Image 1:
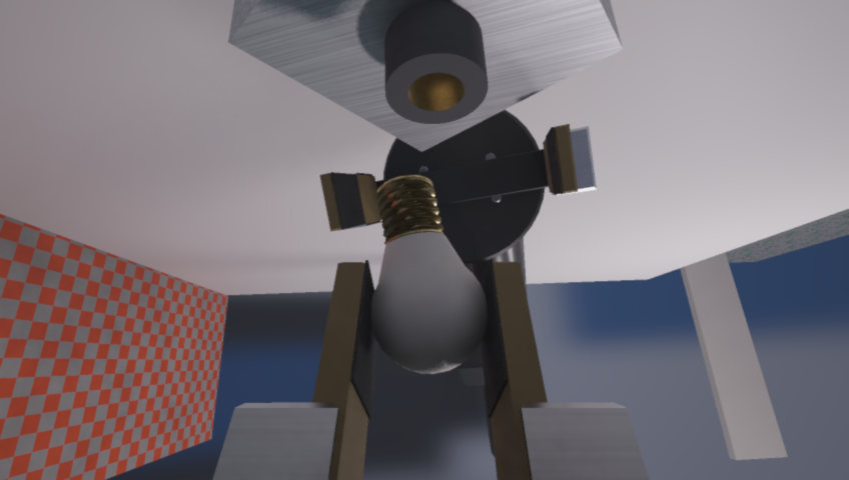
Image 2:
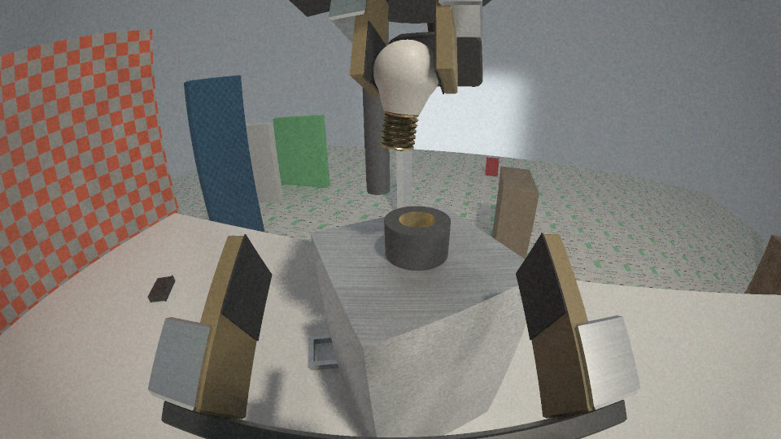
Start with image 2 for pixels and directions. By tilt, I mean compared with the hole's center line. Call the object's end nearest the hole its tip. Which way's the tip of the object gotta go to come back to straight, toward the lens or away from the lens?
Toward

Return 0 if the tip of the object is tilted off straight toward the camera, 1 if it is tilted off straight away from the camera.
1

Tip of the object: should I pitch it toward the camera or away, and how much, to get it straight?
Toward, 2°

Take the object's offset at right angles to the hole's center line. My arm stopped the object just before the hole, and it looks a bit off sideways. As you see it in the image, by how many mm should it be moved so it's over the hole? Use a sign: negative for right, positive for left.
-8.3 mm

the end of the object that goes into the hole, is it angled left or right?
left

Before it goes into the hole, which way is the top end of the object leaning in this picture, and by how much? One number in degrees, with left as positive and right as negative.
-8°

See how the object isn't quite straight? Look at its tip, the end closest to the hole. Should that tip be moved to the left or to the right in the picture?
Right

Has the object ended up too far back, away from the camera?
Yes

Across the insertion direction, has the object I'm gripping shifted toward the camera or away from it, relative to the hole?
It has shifted away from the camera.

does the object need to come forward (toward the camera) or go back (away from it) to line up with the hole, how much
forward, 5.0 mm
